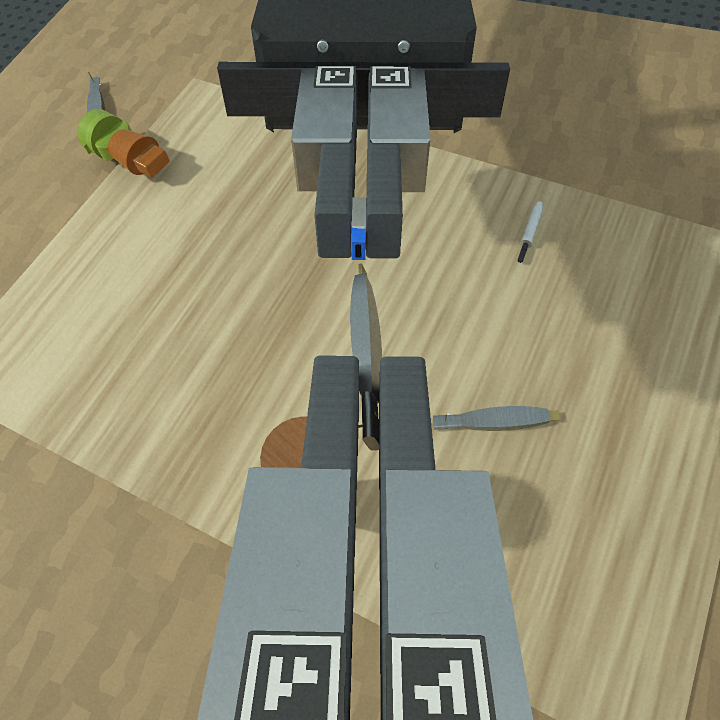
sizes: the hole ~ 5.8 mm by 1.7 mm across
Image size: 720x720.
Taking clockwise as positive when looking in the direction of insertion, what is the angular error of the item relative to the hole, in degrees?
-19.9°

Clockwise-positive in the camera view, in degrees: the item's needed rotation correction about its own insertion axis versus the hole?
19.9°

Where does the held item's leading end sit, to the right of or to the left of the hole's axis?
right

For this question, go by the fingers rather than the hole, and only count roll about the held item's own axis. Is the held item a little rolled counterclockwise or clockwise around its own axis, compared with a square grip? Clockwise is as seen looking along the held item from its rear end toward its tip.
counterclockwise

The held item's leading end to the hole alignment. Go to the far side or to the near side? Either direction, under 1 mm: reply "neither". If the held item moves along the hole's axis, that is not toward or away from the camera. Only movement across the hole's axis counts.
neither

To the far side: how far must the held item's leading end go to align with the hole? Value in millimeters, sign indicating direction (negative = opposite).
0.0

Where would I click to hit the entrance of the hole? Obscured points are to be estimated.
[358, 251]

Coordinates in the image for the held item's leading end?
[362, 268]

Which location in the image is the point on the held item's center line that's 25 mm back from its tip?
[365, 325]

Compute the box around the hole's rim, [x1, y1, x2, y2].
[355, 244, 360, 257]

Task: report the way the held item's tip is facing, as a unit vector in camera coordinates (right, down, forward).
[-0.03, -0.79, 0.61]

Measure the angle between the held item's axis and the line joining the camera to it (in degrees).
43.6°

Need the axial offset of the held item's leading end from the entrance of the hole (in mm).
8.3 mm

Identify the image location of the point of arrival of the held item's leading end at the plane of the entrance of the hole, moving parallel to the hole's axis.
[363, 251]

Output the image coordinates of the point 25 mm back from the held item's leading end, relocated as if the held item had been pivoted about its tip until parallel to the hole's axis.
[361, 327]
